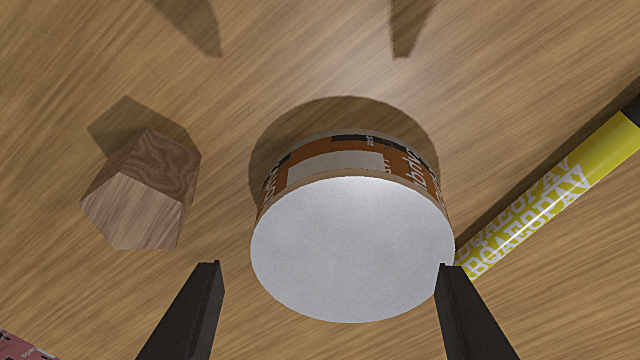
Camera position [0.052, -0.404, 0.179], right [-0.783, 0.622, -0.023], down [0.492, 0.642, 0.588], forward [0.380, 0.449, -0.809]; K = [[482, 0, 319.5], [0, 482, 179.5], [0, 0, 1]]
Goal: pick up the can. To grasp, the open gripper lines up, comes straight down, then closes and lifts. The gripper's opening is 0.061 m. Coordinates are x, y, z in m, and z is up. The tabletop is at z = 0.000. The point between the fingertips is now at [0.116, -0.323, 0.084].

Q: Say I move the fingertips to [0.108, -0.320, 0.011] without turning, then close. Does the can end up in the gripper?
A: No

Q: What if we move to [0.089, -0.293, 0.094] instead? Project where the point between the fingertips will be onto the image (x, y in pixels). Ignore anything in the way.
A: [471, 326]

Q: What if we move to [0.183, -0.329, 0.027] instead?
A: [197, 235]

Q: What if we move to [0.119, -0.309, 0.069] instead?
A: [345, 269]

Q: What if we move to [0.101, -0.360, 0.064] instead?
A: [287, 125]
